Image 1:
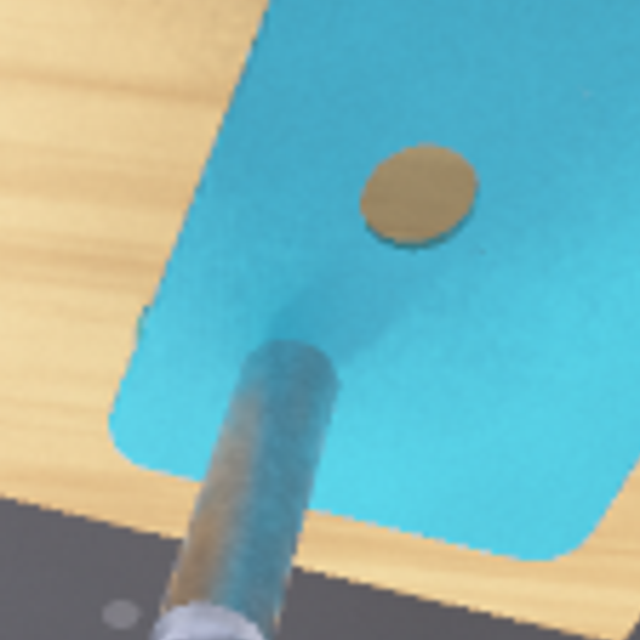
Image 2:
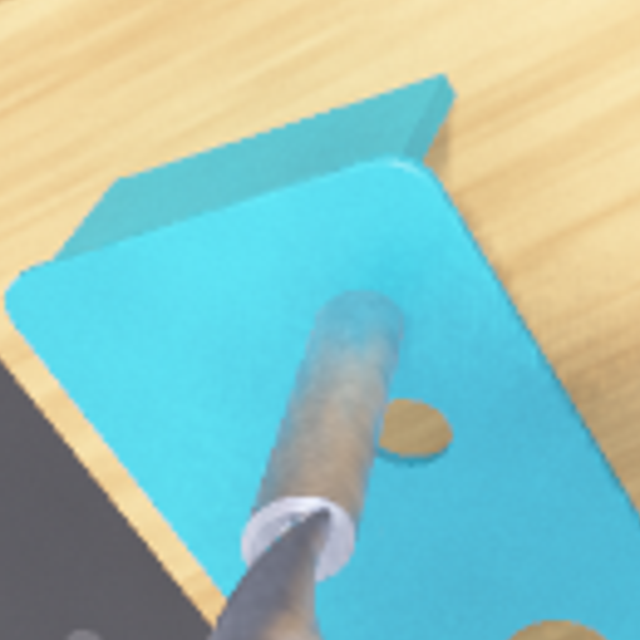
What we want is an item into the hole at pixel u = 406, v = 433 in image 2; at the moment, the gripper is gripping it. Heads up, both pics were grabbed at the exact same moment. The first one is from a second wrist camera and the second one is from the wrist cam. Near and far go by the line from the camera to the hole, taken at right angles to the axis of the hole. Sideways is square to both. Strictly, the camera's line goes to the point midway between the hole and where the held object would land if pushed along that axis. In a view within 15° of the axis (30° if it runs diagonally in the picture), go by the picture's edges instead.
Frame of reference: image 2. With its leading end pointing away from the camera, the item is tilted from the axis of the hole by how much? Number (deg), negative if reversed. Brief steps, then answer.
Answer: If it were straight, the item would be seen about 42° from end-on
It's seen about 30° from end-on
Its tail end leans 42 - 30 = 12° closer to the camera, so its leading end points farther from the camera
=> 12

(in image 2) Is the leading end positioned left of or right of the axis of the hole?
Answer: Left

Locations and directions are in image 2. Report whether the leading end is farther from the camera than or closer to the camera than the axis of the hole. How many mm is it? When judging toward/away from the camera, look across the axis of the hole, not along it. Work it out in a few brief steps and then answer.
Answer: Image 2: leading end at (360, 323), hole at (406, 433)
Image 1: leading end at (290, 376), hole at (419, 199)
Let g be the gap along the axis, d the offset away from image 2's camera, and s the offset to the right in image 2
s ≈ -8.8 mm
In image 2 it looks -8.7 mm out along the axis: 0.7 g + 0.71 d + 0.02 s = -8.7
In image 1 it looks -13.9 mm across the axis (right is positive): 0.99 d - 0.14 s = -13.9
Solving: g = 3.3 mm, d = -15.3 mm
=> Closer, 15.3 mm

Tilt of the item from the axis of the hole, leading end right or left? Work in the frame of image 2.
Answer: Left
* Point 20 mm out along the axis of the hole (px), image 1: (454, 334)
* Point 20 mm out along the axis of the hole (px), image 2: (346, 579)
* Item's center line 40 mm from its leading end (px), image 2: (288, 578)
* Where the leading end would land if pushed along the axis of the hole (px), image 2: (370, 302)
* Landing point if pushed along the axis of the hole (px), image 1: (287, 355)

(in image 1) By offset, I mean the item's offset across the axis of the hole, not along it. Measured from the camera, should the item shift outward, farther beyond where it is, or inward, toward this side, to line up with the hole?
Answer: Inward

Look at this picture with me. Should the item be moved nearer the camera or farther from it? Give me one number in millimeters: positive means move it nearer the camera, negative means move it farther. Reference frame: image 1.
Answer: +11.9 mm
